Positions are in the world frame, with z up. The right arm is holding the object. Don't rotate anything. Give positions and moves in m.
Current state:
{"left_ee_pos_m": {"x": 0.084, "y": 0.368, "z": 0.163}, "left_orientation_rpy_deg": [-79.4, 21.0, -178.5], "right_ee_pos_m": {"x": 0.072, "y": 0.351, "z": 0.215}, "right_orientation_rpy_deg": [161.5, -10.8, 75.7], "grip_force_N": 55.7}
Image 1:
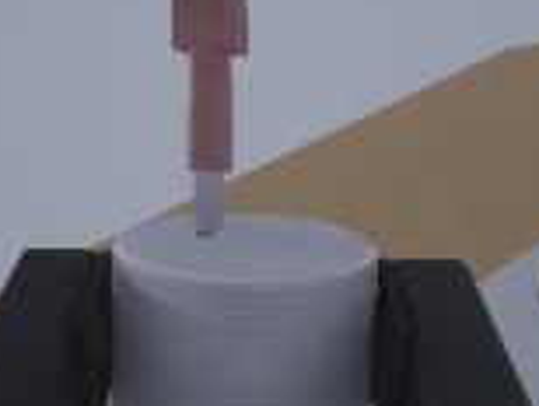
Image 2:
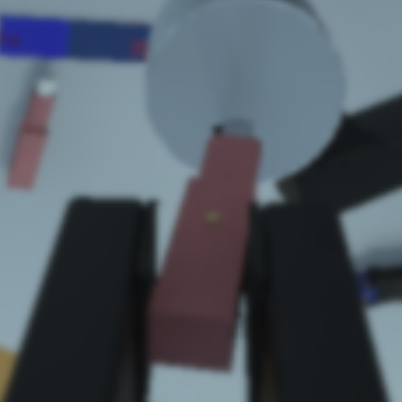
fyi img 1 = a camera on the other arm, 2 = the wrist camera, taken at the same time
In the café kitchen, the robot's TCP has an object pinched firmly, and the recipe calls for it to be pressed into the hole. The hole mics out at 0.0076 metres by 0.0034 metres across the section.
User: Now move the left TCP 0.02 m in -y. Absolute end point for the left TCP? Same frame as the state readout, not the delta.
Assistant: {"x": 0.084, "y": 0.348, "z": 0.163}
